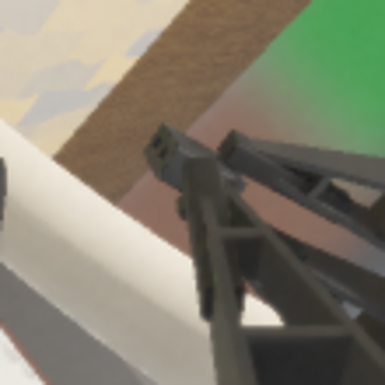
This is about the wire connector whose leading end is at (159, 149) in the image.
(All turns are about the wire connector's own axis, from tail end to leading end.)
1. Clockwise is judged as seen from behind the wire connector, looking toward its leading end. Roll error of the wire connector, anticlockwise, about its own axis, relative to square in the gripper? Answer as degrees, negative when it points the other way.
-11
